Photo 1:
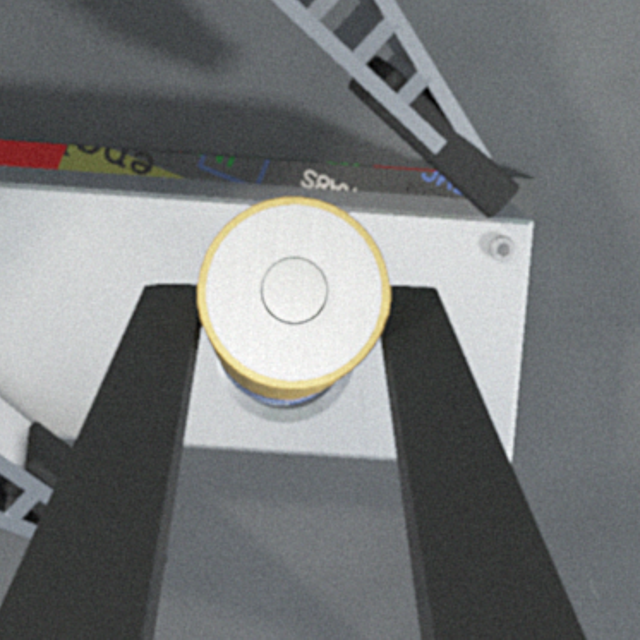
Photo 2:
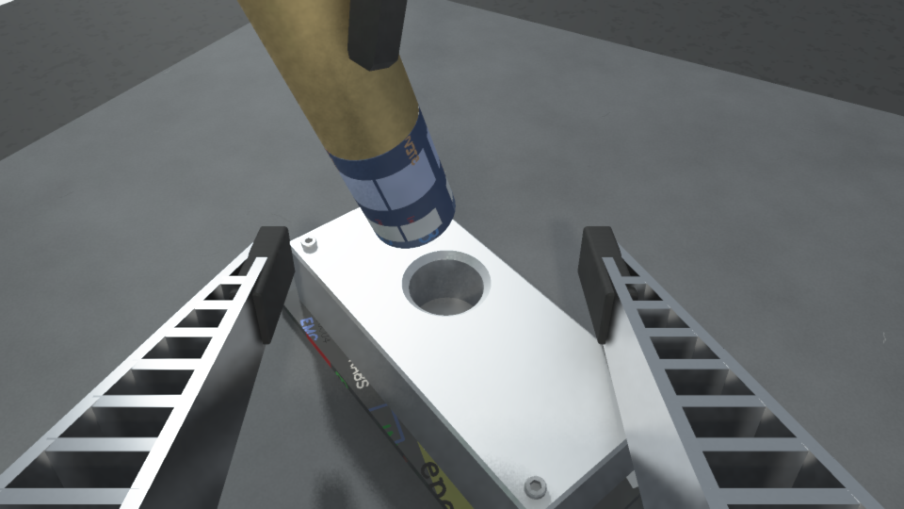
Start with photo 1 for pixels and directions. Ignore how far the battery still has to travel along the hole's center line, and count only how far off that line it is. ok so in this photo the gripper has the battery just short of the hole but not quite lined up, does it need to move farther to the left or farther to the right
farther to the right

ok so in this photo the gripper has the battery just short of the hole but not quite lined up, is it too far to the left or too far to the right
too far to the left

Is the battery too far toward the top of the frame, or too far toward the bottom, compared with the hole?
Too far toward the top

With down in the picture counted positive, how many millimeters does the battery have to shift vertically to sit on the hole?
11.2 mm

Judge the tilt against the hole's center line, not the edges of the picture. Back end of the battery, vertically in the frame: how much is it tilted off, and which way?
18°, up

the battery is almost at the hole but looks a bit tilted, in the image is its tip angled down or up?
its tip is angled down.

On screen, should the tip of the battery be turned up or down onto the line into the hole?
up
